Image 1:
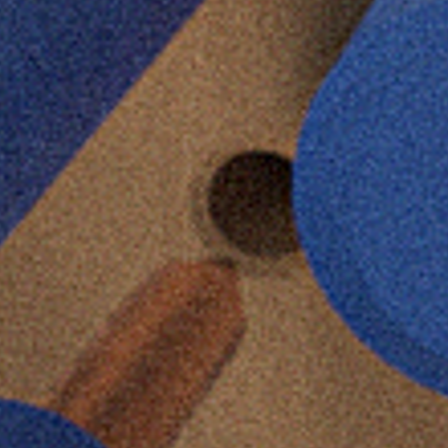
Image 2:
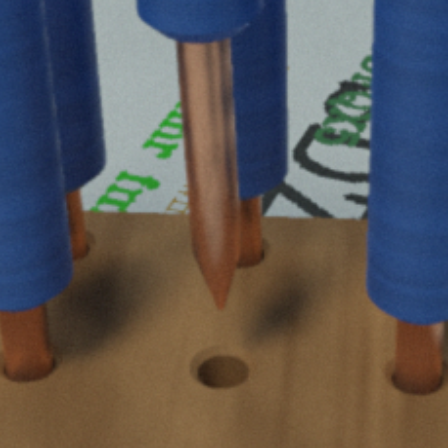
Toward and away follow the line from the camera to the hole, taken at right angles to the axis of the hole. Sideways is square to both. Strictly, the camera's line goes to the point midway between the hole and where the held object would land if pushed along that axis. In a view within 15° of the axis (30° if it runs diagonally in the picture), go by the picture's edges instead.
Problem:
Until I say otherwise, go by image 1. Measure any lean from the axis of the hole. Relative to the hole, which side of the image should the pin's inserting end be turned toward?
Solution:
Left
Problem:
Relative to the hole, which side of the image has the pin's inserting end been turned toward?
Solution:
Right
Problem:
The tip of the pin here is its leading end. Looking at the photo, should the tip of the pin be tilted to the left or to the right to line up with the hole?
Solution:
To the left.
